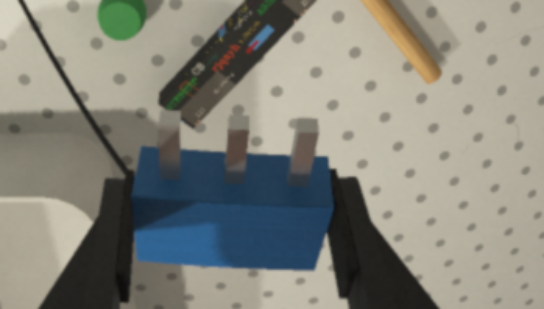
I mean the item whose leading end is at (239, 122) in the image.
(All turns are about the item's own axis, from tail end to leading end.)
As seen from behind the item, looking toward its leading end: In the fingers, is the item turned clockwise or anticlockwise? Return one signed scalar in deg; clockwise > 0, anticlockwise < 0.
-5
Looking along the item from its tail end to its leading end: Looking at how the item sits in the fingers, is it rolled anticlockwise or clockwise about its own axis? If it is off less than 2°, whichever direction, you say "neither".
anticlockwise
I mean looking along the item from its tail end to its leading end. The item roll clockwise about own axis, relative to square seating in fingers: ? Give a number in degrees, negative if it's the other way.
-5
